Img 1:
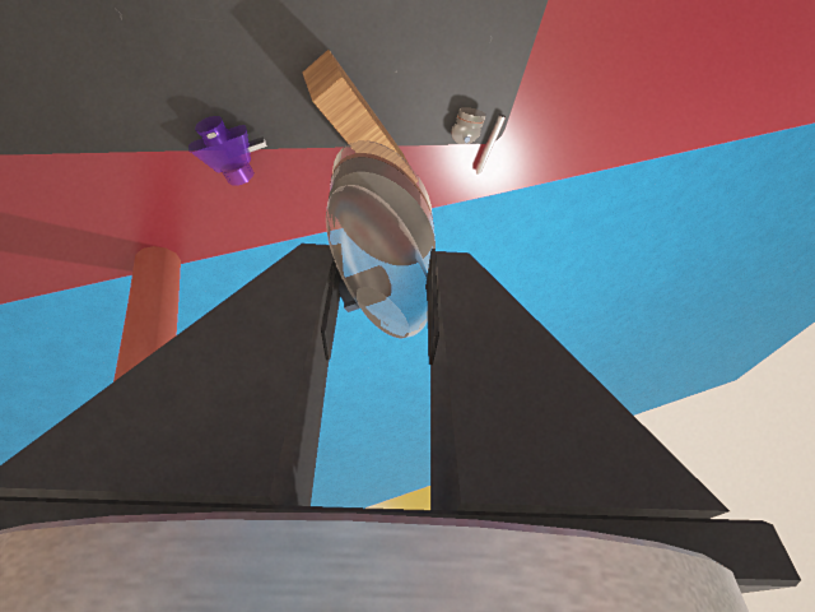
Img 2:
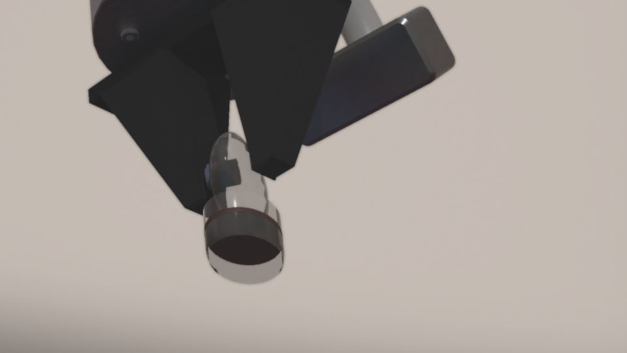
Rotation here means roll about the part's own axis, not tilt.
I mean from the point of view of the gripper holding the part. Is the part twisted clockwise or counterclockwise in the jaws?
counterclockwise

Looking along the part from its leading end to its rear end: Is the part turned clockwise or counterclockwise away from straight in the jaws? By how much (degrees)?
clockwise, 29 degrees

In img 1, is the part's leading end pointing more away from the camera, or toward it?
away

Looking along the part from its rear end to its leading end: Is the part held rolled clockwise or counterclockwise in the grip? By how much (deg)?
counterclockwise, 29 degrees

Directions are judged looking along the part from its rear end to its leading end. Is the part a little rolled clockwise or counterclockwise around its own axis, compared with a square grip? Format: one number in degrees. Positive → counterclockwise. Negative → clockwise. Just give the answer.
29
